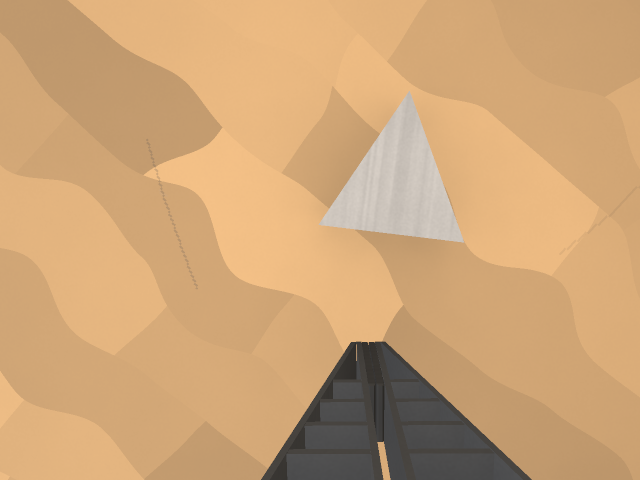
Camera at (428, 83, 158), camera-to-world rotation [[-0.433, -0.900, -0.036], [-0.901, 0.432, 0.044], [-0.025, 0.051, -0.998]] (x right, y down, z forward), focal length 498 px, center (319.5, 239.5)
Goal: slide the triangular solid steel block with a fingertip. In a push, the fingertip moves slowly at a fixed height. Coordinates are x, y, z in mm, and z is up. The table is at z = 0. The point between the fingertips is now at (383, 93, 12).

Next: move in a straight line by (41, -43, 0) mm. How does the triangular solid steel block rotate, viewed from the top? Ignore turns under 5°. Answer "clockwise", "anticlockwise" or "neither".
anticlockwise

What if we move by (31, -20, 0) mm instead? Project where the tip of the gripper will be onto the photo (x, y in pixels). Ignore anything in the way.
(382, 243)

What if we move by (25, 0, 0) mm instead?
(332, 292)

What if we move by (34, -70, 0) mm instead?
(535, 160)

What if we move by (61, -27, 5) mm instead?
(362, 136)

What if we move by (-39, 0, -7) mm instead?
(419, 470)
